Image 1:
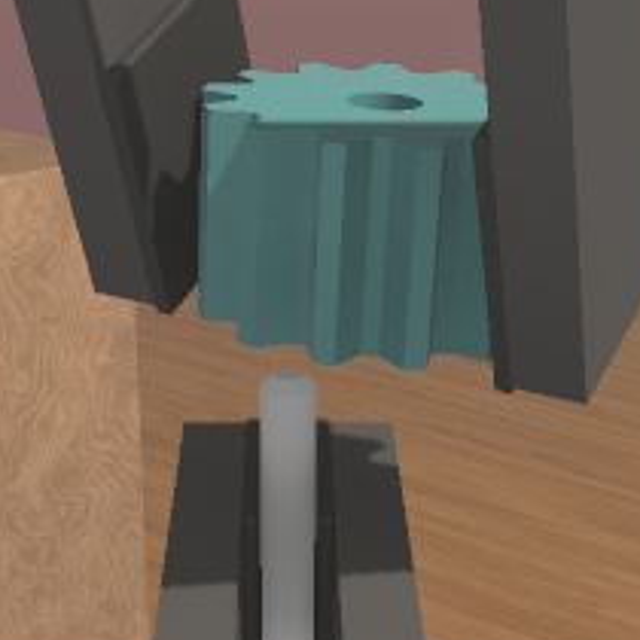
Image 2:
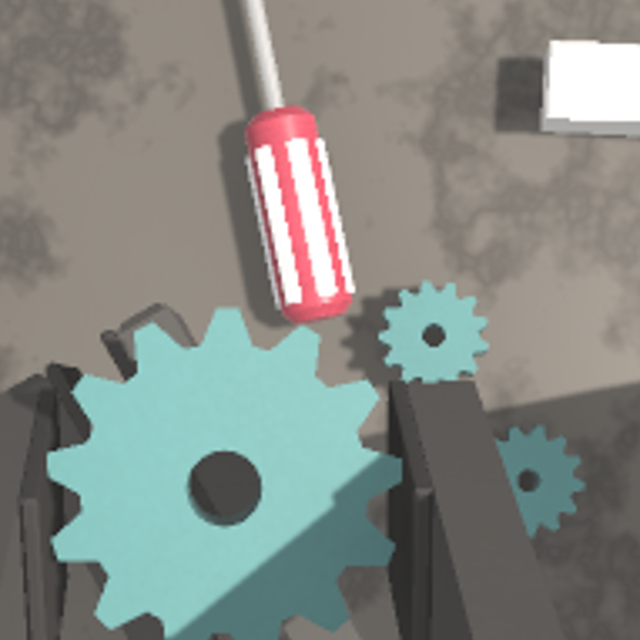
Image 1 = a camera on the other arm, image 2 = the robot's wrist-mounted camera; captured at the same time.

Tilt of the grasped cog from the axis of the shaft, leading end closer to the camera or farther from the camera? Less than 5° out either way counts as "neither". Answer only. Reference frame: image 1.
neither
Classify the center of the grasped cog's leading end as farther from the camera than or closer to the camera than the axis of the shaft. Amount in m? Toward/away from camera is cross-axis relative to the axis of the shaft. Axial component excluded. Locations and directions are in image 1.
0.009 m closer
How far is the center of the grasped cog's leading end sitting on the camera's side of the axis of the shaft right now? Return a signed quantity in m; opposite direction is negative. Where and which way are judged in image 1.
0.009
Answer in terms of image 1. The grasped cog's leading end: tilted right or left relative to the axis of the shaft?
Left
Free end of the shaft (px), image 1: [288, 374]
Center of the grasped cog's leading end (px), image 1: [371, 305]
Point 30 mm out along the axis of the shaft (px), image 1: [288, 37]
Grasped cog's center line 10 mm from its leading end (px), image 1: [379, 188]
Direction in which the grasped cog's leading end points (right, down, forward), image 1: [-0.04, 0.93, 0.37]
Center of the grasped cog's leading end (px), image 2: [224, 482]
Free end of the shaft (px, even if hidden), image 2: [117, 432]
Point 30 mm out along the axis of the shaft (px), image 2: [80, 434]
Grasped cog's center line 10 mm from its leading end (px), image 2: [224, 485]
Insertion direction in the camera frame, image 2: [0.03, 0.02, 1.00]
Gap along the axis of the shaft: 0.009 m
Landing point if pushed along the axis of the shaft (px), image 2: [228, 479]
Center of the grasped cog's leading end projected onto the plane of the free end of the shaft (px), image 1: [369, 412]
